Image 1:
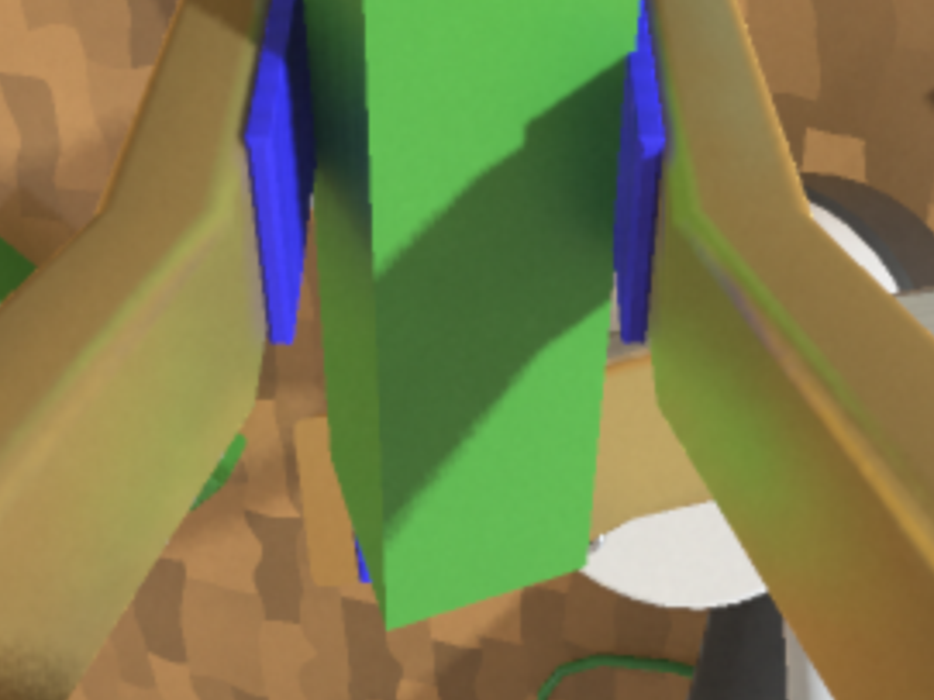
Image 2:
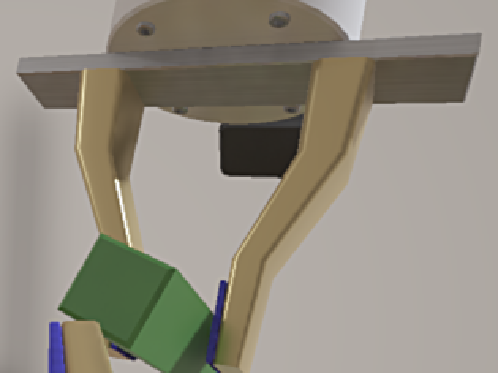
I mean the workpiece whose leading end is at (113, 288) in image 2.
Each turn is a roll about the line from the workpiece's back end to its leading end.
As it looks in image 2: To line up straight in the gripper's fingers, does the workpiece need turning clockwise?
No

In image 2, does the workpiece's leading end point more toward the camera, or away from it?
Toward

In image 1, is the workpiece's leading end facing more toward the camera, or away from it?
Away
